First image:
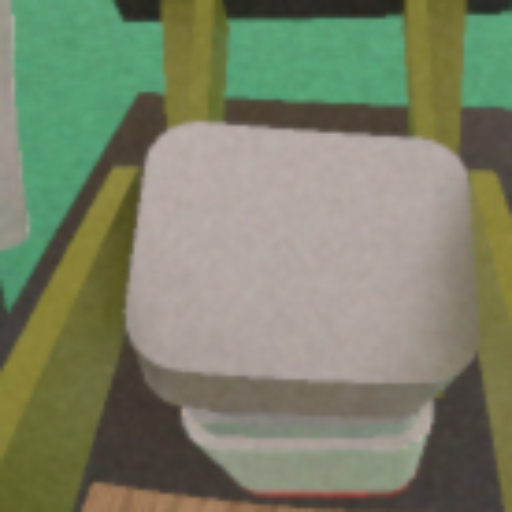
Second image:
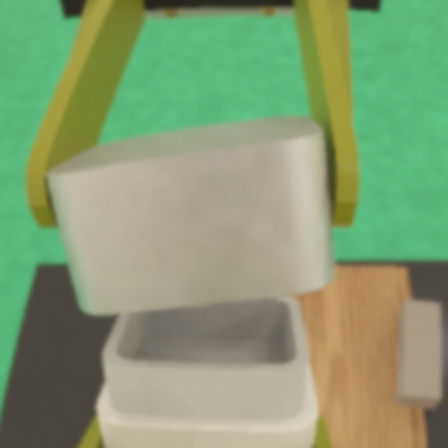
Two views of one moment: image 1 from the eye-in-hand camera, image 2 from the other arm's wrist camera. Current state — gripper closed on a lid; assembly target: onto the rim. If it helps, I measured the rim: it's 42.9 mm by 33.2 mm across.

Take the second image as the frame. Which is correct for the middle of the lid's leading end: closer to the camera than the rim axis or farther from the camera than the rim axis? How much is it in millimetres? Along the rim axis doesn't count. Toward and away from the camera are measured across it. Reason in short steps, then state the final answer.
The second image: leading end at [209, 264], rim at [208, 326]
The first image: leading end at [293, 304], rim at [302, 340]
Let g be the gap along the axis, d the offset away from the second image's camera, and s the offset to the right in the second image
s ≈ 0.2 mm
In the second image it looks 13.0 mm out along the axis: 0.86 g + 0.51 d = 13.0
In the first image it looks 6.4 mm out along the axis: 0.31 g - 0.94 d + 0.15 s = 6.4
Solving: g = 16.0 mm, d = -1.5 mm
=> 1.5 mm closer

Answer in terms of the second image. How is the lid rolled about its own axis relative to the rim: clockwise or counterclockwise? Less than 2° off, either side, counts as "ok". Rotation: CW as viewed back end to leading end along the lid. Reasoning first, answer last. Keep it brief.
Across its leading end, its midline runs from [98, 277] to [327, 250]
Matched to the rim, that would run from [97, 278] to [326, 249]
So it's rolled about 1° clockwise
=> ok

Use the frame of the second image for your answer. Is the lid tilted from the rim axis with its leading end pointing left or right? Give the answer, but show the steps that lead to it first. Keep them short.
Leading end at [209, 264]
20 mm back along its center line: [193, 170]
If it were straight, that would be at [208, 169]
The difference has a component of 15.5 px left
At about 5.15 px/mm, that's 15.5 / 5.15 = 3.0 mm
Its back end leans asin(3.0 / 20) = 9° that way, so its leading end points right
=> right

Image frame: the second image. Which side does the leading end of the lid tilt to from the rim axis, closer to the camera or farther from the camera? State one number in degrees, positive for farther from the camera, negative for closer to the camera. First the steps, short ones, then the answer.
If it were straight, the lid would be seen about 67° from end-on
It's seen about 69° from end-on
Its back end leans 69 - 67 = 2° farther from the camera, so its leading end points closer to the camera
=> -2
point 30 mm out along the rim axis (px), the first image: [288, 283]
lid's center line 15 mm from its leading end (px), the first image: [301, 275]
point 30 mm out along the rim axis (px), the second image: [207, 197]
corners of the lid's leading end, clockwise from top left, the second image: [119, 246], [316, 222], [341, 290], [69, 319]
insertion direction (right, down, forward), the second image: [-0.02, 0.91, 0.42]
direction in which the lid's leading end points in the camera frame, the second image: [0.14, 0.91, 0.39]
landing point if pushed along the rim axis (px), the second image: [209, 330]
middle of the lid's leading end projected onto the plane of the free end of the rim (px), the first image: [300, 332]

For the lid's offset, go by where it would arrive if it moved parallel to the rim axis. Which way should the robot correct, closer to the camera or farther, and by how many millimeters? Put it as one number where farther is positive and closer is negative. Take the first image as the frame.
-1.6 mm

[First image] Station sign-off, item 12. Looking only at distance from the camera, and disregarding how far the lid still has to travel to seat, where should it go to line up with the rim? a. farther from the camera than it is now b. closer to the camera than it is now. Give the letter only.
b
